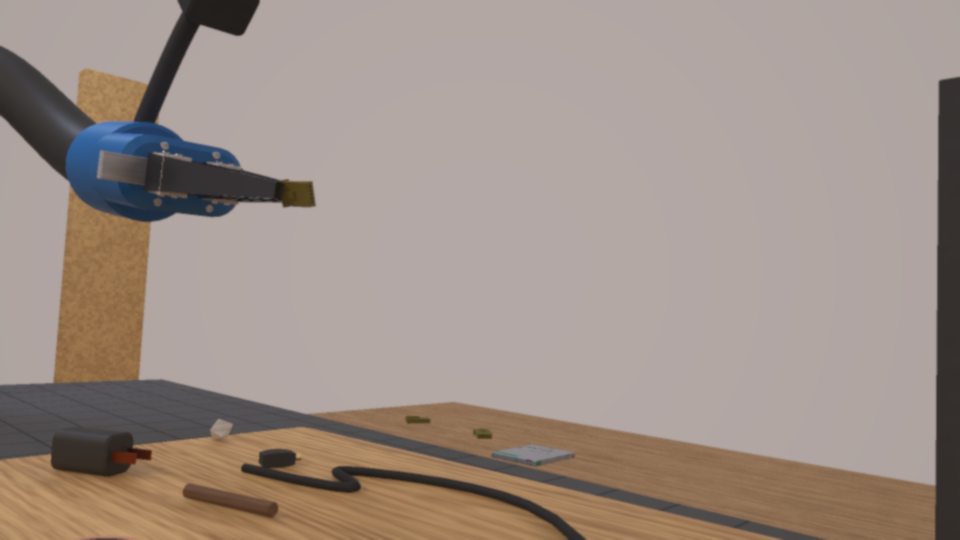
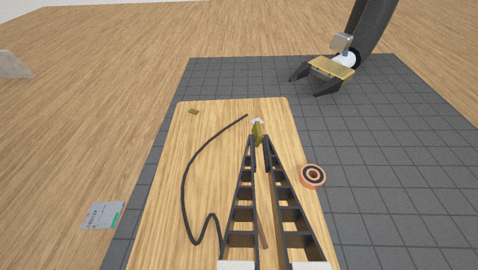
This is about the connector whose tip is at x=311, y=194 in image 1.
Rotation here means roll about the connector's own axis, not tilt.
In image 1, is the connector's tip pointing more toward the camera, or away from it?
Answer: Toward
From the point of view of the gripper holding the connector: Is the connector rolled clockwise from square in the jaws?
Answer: Yes
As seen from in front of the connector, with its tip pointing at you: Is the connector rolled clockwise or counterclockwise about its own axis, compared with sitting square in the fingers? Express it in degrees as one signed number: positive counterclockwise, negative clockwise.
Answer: +16.7
